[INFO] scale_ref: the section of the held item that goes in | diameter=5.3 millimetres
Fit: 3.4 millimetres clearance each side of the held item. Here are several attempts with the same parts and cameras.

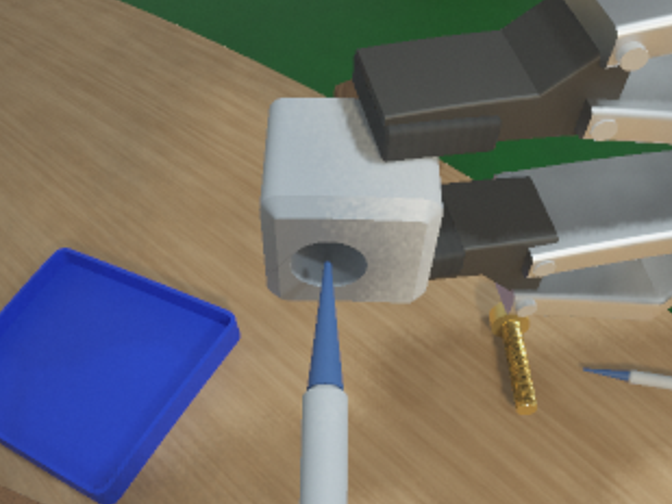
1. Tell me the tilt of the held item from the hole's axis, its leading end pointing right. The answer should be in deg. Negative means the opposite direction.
0

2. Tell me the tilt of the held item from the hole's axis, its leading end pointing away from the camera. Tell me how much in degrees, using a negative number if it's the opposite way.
0

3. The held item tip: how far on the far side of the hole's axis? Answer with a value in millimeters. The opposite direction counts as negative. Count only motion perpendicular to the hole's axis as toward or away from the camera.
-0.7

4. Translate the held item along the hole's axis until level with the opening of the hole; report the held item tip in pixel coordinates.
(327, 263)

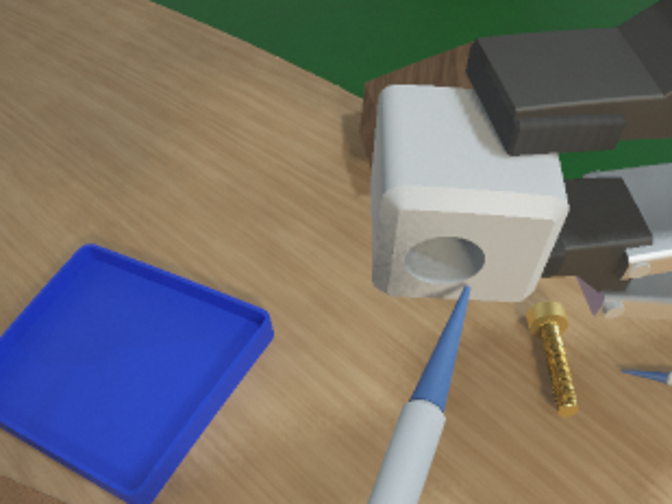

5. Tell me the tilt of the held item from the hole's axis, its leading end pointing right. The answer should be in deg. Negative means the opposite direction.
19

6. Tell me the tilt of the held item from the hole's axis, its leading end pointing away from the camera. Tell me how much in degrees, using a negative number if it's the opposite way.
4

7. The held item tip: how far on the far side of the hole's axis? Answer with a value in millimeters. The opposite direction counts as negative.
5.8

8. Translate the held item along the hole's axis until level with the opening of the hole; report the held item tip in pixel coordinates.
(467, 281)

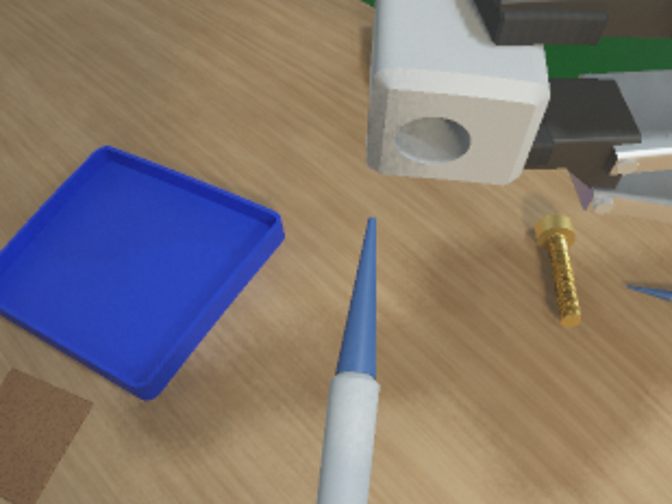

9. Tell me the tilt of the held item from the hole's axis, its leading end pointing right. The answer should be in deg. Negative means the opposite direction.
4

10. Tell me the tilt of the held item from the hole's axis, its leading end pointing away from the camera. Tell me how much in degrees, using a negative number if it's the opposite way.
-8

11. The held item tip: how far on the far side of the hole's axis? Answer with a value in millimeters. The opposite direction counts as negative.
-8.9

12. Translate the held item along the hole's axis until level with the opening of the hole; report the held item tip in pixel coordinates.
(376, 103)

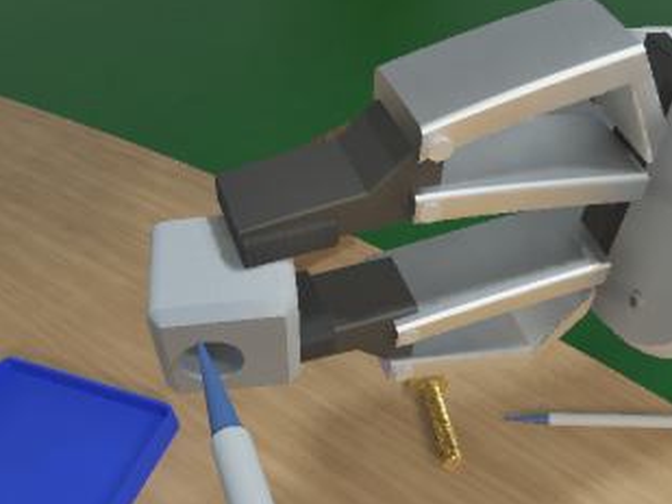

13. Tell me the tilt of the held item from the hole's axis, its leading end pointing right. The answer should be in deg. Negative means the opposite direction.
-11

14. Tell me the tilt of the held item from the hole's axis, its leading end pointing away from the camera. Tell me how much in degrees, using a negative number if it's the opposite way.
12

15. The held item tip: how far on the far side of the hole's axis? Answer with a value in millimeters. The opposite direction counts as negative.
-9.0

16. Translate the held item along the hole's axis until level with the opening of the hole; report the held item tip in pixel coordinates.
(199, 332)

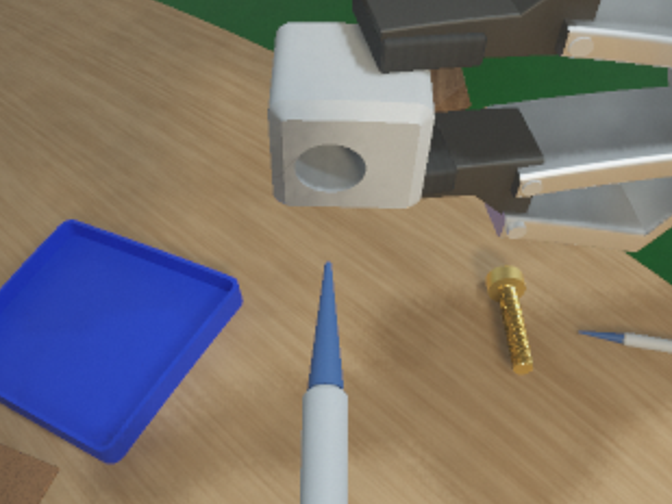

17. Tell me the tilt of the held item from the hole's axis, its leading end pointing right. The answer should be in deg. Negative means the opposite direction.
0

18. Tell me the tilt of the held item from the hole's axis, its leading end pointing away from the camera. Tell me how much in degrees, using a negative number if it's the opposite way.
0

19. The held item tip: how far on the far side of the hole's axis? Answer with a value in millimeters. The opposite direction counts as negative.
0.0

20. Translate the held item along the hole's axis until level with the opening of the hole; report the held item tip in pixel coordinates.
(330, 168)

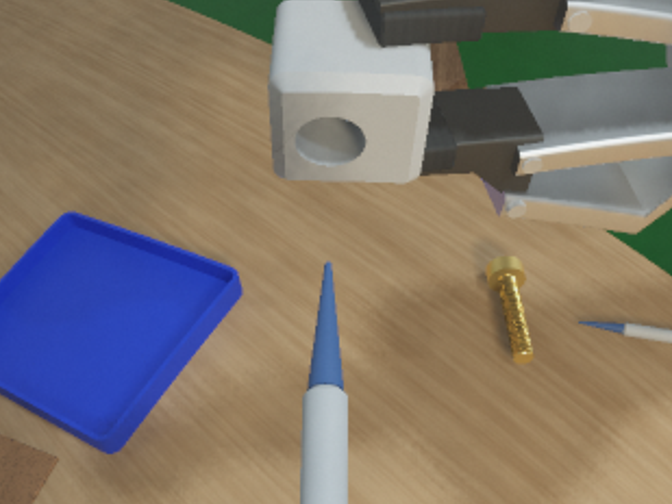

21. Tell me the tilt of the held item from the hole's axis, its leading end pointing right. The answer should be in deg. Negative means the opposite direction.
0

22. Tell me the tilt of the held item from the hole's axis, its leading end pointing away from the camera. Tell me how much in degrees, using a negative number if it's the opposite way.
0

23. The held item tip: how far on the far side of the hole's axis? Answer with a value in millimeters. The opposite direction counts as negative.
2.6

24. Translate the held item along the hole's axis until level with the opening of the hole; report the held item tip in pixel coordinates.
(330, 152)

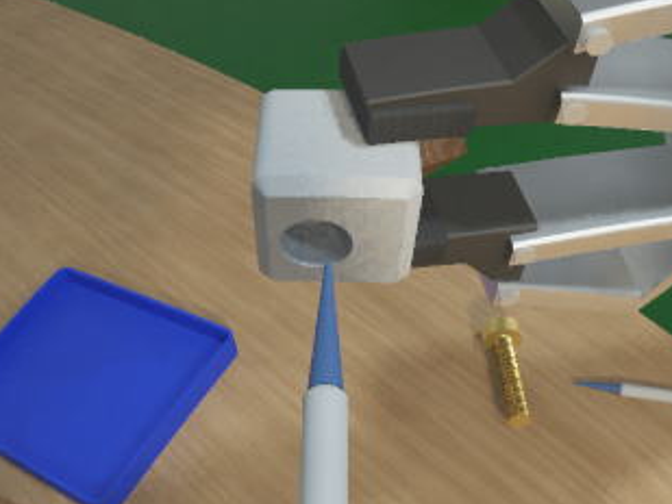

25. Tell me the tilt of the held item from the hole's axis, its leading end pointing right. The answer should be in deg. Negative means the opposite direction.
0

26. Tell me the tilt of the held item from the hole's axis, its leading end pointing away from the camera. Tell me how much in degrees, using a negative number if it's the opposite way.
-3

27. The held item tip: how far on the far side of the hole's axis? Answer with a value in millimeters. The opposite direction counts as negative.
-4.2

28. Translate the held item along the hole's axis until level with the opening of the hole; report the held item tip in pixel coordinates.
(328, 228)

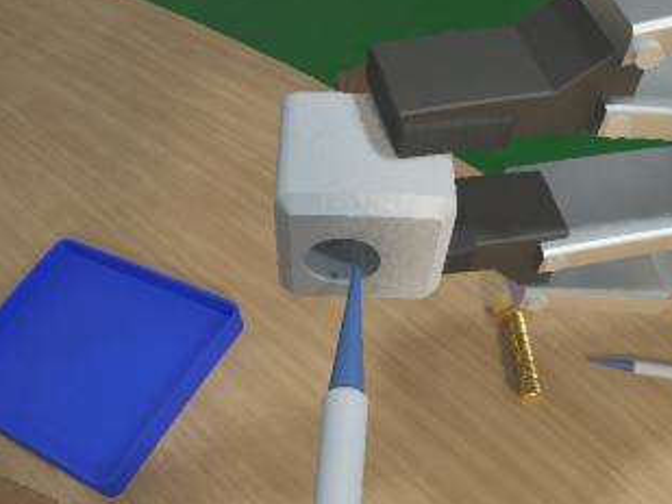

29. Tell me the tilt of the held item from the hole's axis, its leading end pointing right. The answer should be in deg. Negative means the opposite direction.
4

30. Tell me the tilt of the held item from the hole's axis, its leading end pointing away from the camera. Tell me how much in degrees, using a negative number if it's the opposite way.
2

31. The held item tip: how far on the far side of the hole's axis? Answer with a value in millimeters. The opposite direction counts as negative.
0.9

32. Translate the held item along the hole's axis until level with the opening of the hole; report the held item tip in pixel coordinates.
(356, 264)
